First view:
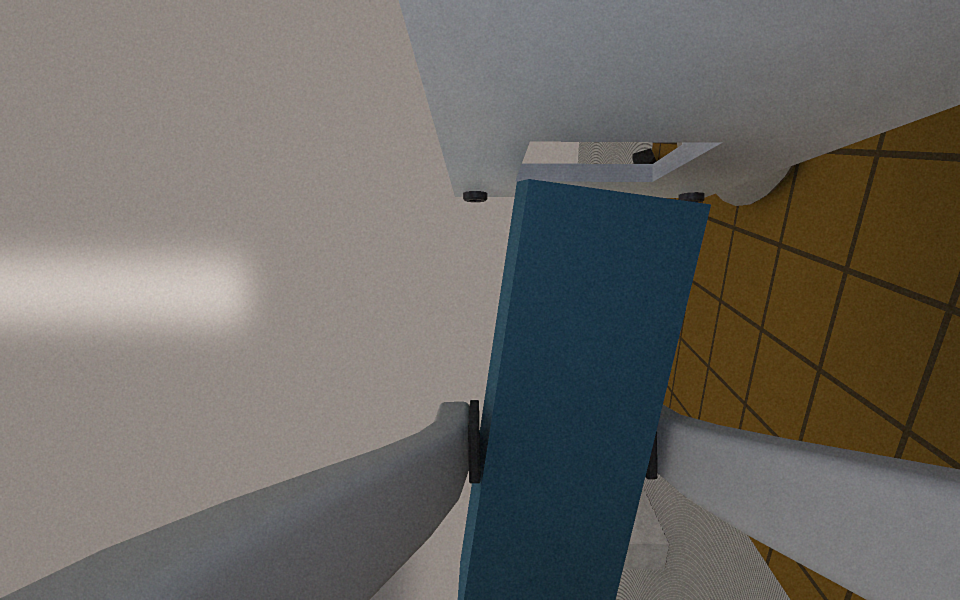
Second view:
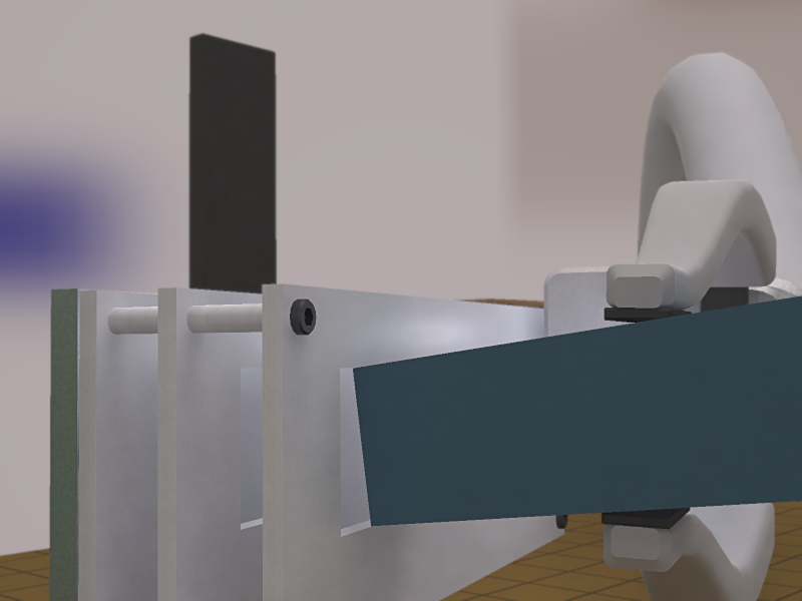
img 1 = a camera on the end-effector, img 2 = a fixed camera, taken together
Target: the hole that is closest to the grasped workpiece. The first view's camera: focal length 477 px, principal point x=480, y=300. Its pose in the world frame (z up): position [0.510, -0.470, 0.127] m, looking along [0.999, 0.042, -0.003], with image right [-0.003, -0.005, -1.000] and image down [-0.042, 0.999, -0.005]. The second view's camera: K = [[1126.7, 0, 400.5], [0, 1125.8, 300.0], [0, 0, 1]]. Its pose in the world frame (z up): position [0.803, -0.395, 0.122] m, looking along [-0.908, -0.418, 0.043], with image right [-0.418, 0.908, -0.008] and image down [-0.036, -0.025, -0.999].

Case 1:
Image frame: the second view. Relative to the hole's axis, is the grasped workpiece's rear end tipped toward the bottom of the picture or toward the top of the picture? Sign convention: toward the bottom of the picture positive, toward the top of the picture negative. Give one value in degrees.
-6
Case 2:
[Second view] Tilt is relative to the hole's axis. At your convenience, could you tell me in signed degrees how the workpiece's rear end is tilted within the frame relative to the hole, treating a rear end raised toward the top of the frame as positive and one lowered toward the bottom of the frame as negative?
+6°
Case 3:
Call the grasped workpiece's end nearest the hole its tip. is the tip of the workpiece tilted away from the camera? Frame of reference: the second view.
yes
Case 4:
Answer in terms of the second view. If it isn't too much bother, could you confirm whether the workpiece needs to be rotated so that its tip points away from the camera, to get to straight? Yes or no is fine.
No
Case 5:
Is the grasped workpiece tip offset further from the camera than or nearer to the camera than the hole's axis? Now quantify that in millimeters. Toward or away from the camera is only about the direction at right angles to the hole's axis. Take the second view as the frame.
further, 2.2 mm
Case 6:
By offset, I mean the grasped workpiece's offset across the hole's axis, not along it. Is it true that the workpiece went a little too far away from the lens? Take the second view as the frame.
Yes
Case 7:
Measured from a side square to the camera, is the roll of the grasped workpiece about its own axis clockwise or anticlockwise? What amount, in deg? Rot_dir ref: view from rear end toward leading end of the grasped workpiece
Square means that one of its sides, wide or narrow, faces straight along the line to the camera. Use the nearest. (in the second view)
anticlockwise, 1°
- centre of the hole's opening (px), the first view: x=601, y=165
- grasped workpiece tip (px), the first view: x=598, y=191
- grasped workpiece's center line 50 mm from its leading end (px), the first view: x=553, y=430
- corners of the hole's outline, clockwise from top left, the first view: x=529, y=141, x=722, y=142, x=652, y=182, x=515, y=181
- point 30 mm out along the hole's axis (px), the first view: x=599, y=320
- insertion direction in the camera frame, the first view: [0.00, -1.00, -0.04]
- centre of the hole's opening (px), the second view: x=377, y=445
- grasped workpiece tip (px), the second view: x=407, y=440
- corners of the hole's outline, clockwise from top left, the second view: x=339, y=368, x=408, y=365, x=410, y=513, x=340, y=536
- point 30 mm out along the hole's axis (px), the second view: x=522, y=450
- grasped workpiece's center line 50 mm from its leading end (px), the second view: x=643, y=413
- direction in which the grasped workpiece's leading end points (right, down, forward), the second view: [-0.81, 0.16, 0.57]
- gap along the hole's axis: 5.4 mm
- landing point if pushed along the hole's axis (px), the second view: x=382, y=439
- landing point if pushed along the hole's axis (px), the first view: x=599, y=162
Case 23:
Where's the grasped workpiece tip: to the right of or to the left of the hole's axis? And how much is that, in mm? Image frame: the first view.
left, 0.4 mm
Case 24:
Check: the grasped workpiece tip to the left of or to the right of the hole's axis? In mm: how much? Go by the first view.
left, 0.4 mm
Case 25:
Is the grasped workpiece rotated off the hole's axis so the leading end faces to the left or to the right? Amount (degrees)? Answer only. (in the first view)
right, 10°
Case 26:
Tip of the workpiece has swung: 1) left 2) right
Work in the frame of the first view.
2
